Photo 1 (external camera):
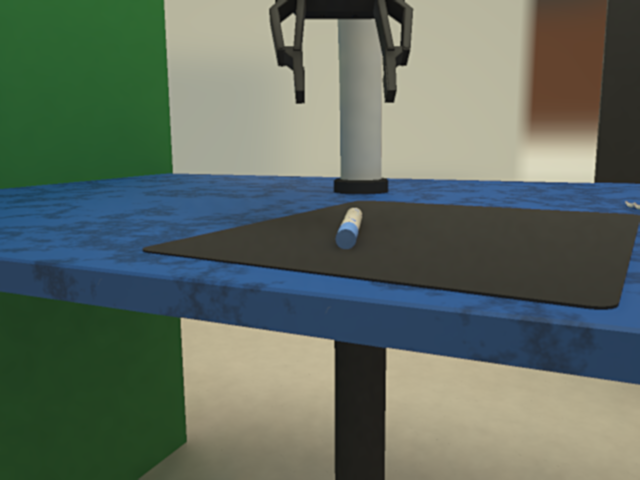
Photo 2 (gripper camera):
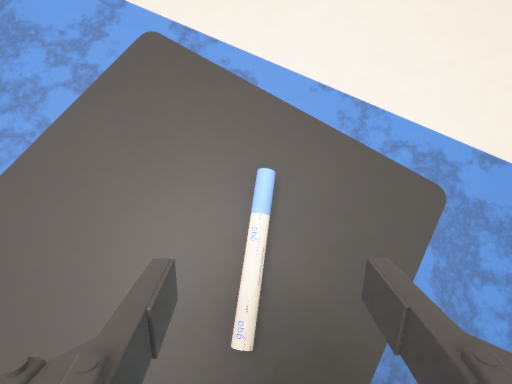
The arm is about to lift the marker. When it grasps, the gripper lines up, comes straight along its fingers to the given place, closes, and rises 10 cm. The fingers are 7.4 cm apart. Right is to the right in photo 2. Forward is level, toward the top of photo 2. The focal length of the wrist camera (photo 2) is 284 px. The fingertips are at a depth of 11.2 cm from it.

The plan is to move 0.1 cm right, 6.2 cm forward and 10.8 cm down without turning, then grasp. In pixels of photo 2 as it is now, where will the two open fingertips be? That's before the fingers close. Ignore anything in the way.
[214, 203] and [304, 203]

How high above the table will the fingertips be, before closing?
1.5 cm

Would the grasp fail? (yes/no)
no
